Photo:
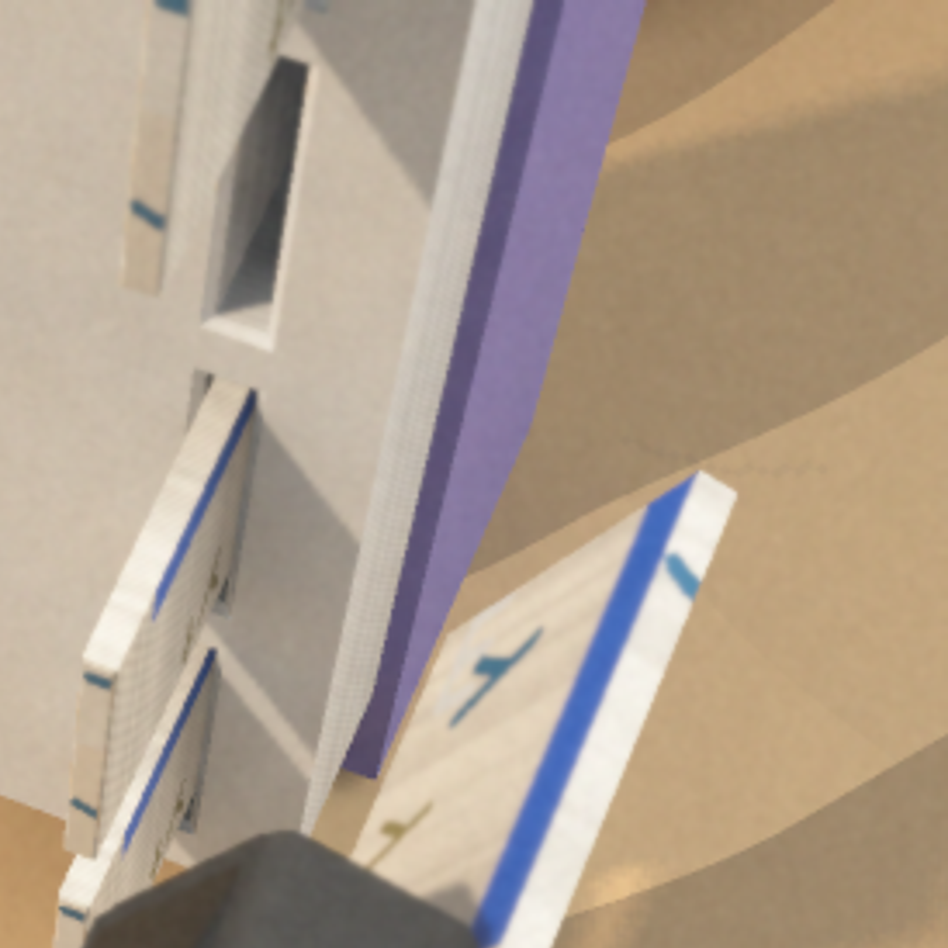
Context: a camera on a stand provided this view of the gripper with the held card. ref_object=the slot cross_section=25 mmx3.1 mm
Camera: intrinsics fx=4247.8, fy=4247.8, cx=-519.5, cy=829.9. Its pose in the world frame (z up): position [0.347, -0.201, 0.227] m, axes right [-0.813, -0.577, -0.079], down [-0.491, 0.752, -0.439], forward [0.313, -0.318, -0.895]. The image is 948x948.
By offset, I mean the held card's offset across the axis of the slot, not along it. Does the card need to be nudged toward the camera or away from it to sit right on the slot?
Away from it
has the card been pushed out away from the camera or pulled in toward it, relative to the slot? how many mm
pulled in toward the camera, 8.4 mm
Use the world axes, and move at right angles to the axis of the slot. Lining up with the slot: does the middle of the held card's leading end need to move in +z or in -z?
-z
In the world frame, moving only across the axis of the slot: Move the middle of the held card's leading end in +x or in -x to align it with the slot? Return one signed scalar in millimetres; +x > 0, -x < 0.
+22.9
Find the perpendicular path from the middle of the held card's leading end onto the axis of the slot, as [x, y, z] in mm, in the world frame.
[22.9, 3.8, -5.9]
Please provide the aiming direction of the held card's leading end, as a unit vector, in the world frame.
[0.17, -0.99, 0.00]
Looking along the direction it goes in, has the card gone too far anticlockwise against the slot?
No
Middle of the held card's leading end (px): [586, 564]
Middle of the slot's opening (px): [256, 204]
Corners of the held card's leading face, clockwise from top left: [449, 631], [700, 467], [738, 490], [484, 651]
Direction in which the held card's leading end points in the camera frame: [0.43, -0.82, 0.37]
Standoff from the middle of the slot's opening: 17.4 mm
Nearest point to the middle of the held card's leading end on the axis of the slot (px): [131, 465]
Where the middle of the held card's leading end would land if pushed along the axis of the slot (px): [704, 286]
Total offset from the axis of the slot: 23.9 mm
